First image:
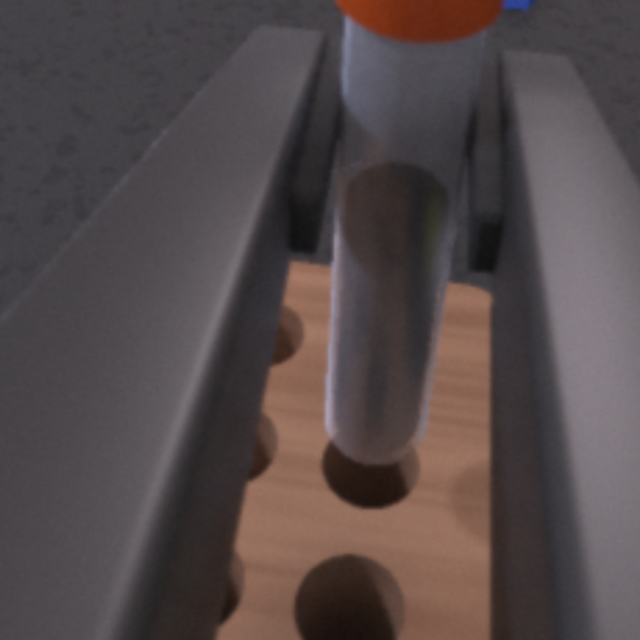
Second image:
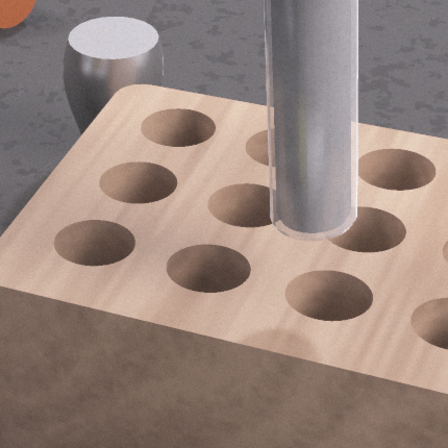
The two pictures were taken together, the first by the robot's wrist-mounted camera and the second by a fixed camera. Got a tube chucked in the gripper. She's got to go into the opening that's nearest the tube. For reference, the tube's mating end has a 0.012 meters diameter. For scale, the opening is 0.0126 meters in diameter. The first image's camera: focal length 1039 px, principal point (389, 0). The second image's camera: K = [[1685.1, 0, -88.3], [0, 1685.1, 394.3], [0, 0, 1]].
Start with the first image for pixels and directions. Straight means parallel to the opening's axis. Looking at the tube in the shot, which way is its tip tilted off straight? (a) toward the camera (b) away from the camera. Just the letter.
b

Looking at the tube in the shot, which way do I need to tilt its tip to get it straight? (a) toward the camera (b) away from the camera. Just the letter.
a

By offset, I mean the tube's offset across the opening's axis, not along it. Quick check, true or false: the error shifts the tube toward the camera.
True
